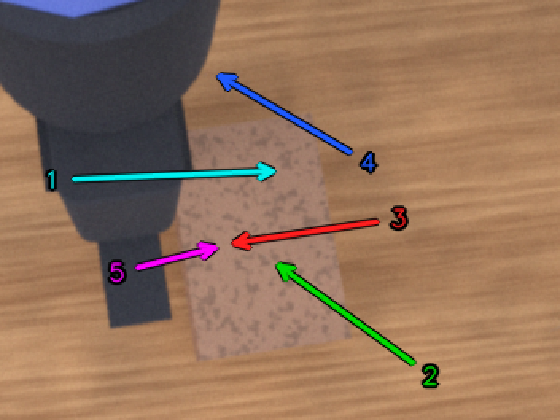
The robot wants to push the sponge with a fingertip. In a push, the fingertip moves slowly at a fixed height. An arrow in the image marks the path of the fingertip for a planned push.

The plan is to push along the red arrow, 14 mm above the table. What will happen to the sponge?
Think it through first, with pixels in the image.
The push goes from (376, 221) to (235, 242).
In the image, it goes mostly left.
The center of mass is at (252, 240).
The push's line passes through the center of mass.
Pushing left, through the center of mass, slides it with almost no turn.
Answer: It slides along with almost no turn.
